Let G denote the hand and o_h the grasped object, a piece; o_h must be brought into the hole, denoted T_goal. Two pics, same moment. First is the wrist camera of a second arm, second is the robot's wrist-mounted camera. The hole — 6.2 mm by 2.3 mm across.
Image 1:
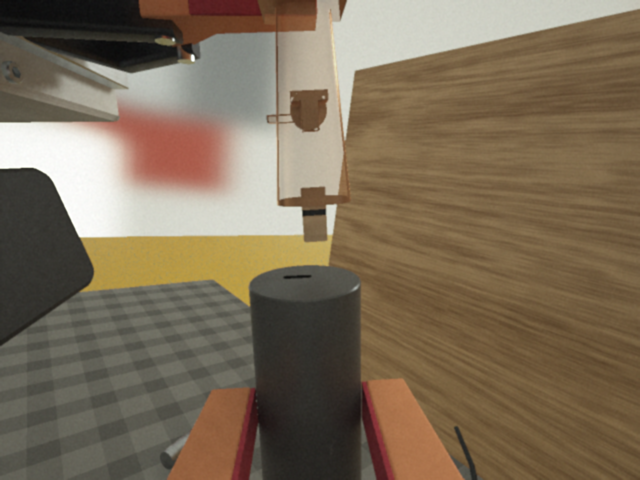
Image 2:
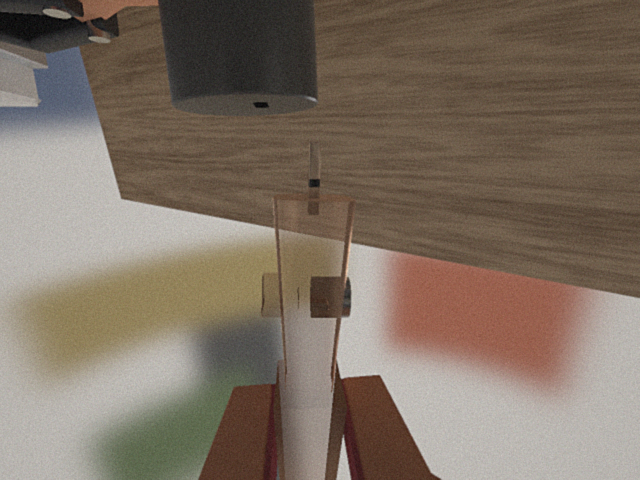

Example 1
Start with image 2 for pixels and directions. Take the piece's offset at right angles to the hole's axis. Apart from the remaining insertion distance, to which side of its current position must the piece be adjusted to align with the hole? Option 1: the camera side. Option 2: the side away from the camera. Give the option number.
1

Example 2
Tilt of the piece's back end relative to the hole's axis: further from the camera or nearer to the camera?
Nearer

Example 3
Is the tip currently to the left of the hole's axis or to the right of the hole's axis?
Right

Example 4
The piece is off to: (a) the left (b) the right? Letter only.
b

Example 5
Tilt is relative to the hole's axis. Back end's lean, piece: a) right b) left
b

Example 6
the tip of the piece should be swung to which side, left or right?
left

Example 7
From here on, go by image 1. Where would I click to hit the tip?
[315, 240]

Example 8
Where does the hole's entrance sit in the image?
[297, 276]

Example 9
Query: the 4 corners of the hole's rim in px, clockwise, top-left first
[283, 275], [311, 274], [311, 277], [282, 279]

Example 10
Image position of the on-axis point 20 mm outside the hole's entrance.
[293, 184]

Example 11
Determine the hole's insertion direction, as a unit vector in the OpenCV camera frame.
[0.03, 0.98, 0.20]

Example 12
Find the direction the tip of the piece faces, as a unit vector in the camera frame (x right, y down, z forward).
[0.05, 0.96, 0.27]

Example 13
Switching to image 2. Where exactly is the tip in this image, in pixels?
[314, 143]

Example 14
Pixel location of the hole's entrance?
[261, 105]

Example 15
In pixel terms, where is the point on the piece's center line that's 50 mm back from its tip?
[308, 387]

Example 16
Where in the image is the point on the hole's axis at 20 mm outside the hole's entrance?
[270, 225]

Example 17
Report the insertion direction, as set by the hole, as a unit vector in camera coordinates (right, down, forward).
[-0.04, -0.97, -0.23]

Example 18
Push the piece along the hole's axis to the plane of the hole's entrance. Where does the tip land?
[313, 107]

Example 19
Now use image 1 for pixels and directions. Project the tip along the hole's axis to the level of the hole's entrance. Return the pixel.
[316, 265]

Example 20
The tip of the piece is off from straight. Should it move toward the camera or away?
toward

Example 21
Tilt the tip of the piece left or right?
Left

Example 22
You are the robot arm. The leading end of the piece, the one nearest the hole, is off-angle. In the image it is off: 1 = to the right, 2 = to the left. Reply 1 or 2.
1

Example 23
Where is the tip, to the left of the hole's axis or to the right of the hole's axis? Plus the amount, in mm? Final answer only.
Right, 4.5 mm
